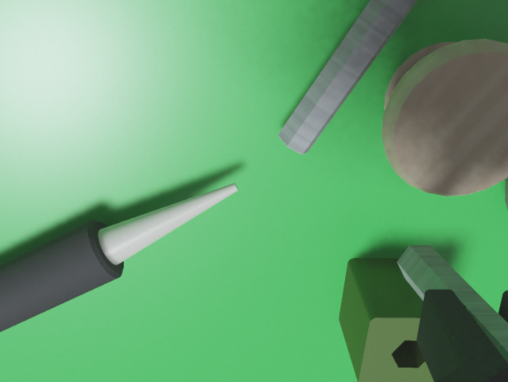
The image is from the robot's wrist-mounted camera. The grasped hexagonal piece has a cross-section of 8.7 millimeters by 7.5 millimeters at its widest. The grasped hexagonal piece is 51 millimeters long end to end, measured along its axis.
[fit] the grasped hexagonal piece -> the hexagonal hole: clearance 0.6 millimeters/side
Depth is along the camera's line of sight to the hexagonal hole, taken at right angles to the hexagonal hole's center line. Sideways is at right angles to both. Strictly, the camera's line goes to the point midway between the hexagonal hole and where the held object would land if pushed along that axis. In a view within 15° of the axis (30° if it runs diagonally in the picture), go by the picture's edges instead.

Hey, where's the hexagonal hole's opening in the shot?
(411, 354)
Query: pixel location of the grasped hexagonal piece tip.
(416, 261)
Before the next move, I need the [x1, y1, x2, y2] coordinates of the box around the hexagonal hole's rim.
[392, 340, 431, 367]
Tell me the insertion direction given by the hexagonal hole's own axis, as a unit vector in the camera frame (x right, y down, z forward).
[0.00, -0.52, 0.85]
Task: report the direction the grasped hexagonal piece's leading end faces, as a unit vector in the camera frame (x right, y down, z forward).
[-0.04, -0.37, 0.93]
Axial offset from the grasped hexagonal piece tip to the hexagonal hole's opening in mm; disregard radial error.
6.1 mm
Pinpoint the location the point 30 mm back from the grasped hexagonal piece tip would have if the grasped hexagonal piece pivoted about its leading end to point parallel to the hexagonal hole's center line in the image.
(466, 354)
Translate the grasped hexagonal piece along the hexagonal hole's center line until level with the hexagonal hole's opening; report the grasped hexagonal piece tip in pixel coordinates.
(408, 246)
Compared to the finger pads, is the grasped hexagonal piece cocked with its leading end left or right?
left
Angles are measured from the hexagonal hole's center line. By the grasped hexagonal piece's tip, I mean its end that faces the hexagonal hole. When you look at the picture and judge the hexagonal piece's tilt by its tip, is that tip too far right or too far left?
The tip is too far left.
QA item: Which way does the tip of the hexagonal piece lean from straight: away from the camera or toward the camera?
The tip leans 7.2° away from the camera.
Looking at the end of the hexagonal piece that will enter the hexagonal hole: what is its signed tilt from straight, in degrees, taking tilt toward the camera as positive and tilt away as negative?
-7.2°
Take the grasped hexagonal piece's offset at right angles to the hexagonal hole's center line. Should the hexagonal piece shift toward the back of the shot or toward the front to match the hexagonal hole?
Toward the back
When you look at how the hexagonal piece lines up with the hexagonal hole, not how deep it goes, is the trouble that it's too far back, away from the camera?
No
